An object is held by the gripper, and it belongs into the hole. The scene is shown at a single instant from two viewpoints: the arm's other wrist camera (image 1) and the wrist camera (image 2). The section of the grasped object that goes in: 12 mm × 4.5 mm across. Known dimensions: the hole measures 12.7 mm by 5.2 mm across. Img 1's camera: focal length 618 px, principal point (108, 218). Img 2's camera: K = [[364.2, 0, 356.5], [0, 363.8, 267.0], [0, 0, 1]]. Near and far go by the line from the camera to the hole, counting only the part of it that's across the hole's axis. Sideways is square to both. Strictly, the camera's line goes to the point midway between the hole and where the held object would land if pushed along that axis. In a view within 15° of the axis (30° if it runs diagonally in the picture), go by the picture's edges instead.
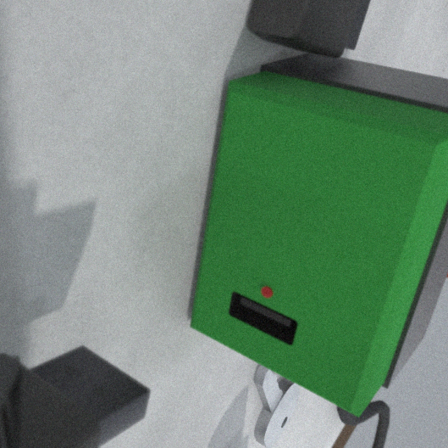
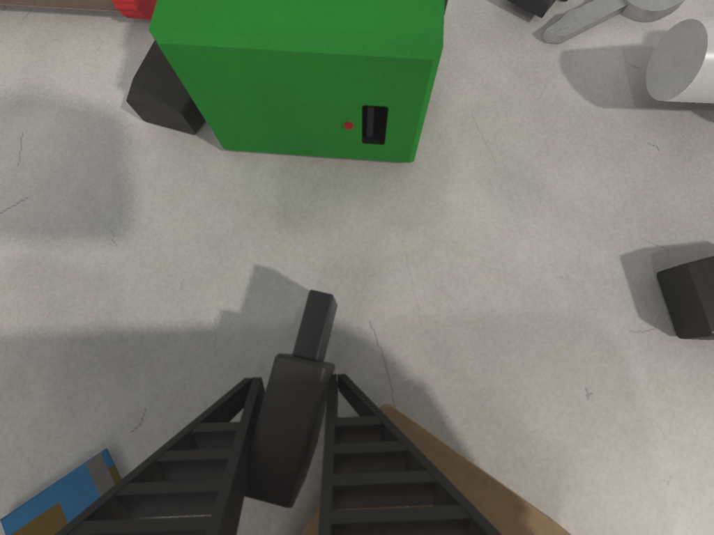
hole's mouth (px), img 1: (261, 317)
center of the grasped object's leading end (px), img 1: (113, 379)
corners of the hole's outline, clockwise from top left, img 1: (232, 290), (298, 321), (292, 346), (227, 314)
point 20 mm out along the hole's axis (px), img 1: (197, 371)
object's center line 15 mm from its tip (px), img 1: (26, 426)
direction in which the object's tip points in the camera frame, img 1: [0.66, -0.16, 0.74]
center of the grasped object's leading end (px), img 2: (324, 297)
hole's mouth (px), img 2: (374, 126)
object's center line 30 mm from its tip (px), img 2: (282, 462)
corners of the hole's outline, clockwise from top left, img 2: (361, 104), (388, 106), (384, 145), (361, 143)
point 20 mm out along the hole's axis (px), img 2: (366, 213)
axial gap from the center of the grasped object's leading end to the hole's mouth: 36.9 mm
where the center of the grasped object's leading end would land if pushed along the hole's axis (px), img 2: (343, 133)
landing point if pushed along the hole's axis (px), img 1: (253, 277)
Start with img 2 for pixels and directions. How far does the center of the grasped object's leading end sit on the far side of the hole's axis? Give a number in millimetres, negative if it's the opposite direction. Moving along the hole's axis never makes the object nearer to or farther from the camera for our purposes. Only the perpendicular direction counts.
3.5
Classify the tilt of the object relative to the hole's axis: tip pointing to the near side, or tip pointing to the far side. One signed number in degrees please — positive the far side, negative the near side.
-1.8
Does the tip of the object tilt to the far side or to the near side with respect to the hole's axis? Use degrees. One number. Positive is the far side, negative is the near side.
-1.8
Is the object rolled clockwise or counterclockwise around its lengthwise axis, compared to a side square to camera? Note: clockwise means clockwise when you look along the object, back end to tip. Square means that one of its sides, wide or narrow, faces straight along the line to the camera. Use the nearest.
counterclockwise
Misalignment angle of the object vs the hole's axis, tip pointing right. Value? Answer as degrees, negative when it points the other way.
8.1
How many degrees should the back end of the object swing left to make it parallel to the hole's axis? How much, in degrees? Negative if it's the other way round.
-8.1
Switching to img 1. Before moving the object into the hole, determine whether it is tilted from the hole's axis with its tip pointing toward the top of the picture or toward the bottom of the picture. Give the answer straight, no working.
down
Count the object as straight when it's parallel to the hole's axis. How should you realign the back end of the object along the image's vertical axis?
Tilt it down
